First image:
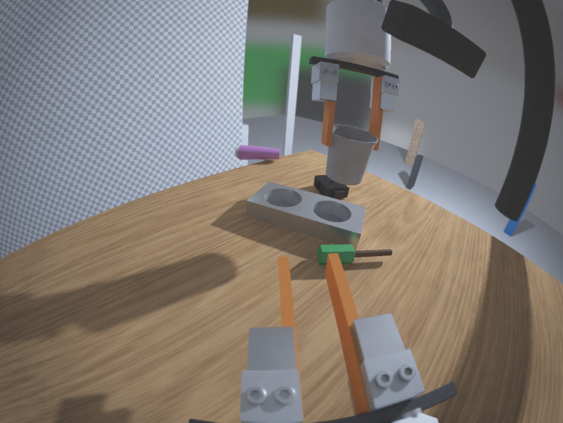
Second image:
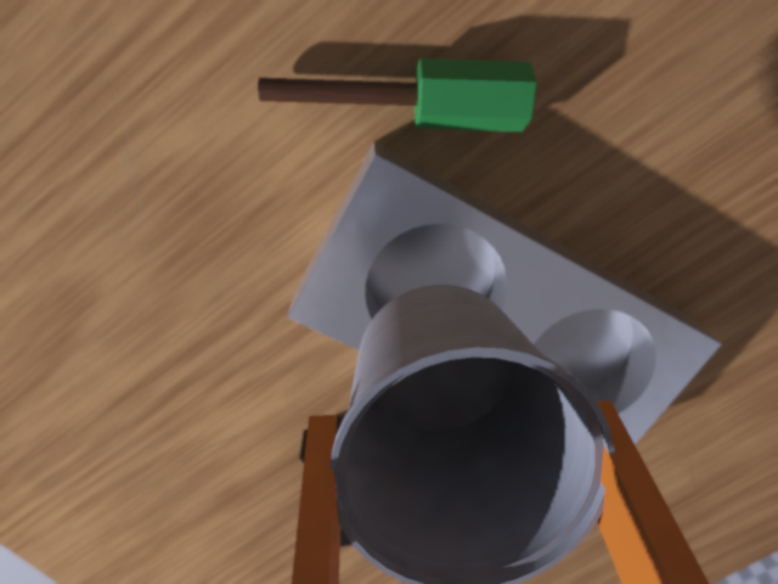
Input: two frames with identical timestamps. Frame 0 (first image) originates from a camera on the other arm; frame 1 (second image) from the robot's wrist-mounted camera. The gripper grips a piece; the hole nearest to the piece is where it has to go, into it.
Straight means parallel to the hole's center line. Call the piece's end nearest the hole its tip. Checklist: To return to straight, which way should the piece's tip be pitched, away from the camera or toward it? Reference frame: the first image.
The tip should be pitched 5° toward the camera.
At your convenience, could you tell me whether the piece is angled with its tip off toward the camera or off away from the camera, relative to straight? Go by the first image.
Away
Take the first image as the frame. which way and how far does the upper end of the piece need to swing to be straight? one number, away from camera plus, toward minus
+5°
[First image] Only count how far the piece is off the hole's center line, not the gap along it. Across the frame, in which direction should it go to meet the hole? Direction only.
left
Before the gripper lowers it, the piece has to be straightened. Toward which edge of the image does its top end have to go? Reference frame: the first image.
Left
